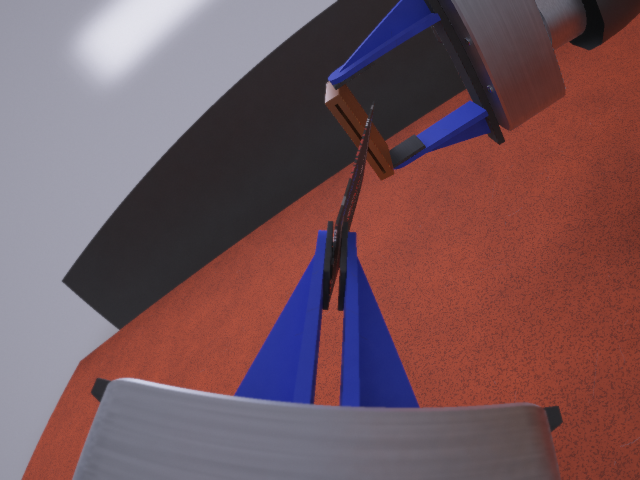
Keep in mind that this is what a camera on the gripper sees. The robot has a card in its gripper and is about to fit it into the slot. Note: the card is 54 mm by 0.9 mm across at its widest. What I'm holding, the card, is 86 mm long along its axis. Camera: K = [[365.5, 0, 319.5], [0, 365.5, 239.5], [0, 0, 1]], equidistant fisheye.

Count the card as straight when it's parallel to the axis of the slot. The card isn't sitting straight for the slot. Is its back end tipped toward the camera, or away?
Away
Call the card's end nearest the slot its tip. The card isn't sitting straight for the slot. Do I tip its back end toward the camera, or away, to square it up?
Toward
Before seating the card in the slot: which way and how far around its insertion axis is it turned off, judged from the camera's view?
clockwise 38.6°
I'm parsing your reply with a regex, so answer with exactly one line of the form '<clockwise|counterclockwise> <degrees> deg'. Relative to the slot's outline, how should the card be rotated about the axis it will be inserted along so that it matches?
counterclockwise 38.6 deg
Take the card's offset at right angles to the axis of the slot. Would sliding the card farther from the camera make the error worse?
No
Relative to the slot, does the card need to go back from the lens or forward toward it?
Back from the lens, 6 mm.
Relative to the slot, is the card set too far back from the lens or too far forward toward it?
Too far forward toward the lens, 6 mm.
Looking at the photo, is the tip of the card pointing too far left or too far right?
It's pointing too far right.
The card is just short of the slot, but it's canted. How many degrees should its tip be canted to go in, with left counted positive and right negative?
+13.5°
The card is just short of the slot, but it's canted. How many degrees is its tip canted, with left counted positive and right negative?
-13.5°
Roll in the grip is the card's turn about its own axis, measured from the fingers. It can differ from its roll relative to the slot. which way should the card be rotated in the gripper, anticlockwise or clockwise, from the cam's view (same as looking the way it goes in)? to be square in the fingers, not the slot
anticlockwise
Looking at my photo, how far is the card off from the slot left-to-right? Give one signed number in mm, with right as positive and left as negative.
+3 mm
